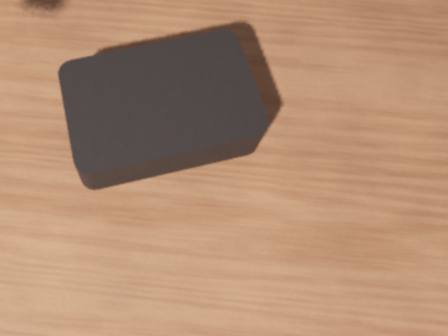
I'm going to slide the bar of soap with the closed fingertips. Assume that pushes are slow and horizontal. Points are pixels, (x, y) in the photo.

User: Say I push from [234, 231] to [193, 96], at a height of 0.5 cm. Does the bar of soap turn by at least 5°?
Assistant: Yes.
